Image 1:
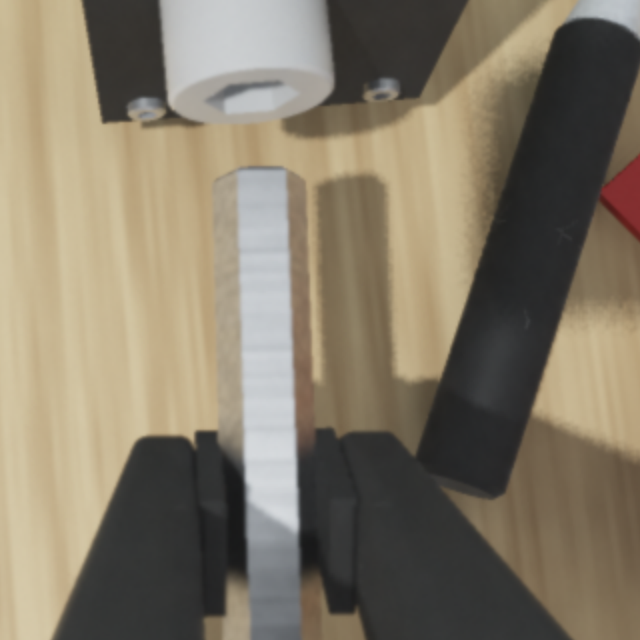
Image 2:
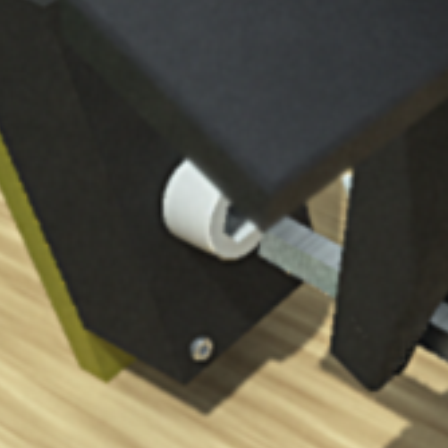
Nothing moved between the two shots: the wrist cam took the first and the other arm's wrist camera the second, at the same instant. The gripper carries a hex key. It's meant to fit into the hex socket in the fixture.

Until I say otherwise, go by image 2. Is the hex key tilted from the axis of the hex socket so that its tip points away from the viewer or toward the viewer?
Away

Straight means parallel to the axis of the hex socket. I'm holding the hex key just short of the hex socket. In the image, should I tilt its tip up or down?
Down

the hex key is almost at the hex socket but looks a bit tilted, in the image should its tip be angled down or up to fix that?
its tip should be angled down.

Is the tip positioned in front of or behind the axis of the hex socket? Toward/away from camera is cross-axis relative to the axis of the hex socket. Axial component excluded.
Behind

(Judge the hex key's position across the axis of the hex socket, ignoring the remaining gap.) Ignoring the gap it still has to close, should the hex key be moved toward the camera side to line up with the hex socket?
Yes

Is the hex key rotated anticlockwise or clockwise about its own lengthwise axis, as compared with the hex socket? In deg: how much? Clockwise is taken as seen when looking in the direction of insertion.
0 degrees

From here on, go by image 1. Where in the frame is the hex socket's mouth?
(251, 97)

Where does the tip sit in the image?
(258, 176)

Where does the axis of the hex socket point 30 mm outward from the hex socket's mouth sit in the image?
(281, 412)

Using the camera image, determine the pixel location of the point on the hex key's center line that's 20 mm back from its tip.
(265, 386)

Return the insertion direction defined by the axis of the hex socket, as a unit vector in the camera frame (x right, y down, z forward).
[-0.08, -0.98, 0.16]

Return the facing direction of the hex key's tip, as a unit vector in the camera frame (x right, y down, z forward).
[-0.02, -0.99, 0.16]

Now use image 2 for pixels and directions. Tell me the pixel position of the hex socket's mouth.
(242, 216)

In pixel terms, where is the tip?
(275, 238)

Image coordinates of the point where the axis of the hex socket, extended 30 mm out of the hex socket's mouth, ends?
(375, 280)

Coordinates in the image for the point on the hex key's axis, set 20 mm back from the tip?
(359, 285)

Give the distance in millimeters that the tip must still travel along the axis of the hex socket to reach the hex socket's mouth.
7 mm

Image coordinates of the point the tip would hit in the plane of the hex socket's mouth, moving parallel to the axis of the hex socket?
(244, 223)

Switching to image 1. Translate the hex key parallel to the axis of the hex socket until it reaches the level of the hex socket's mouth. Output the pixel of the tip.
(252, 103)
